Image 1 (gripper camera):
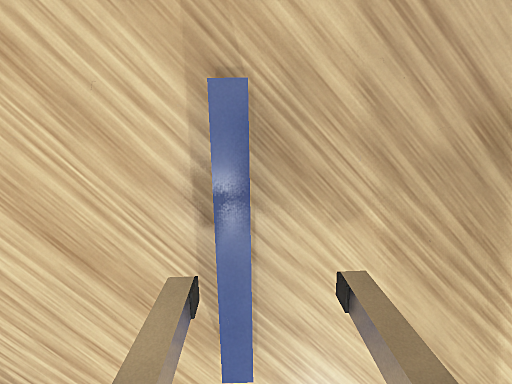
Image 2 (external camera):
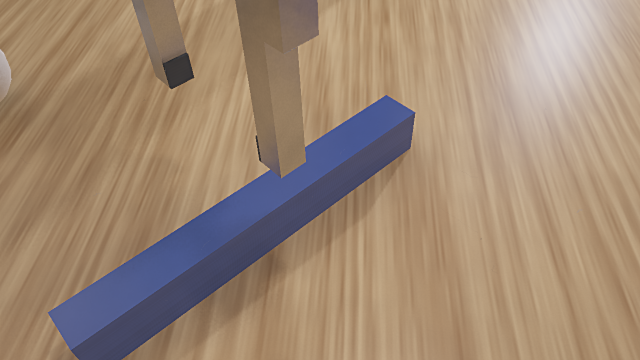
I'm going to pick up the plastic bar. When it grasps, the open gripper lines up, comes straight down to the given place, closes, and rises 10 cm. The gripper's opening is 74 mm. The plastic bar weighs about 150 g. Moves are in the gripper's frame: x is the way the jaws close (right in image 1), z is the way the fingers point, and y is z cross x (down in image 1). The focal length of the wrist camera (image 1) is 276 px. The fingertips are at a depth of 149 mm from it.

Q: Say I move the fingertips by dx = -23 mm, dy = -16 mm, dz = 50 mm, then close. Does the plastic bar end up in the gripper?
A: Yes

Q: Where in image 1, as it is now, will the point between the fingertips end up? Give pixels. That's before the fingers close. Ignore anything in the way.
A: (229, 226)
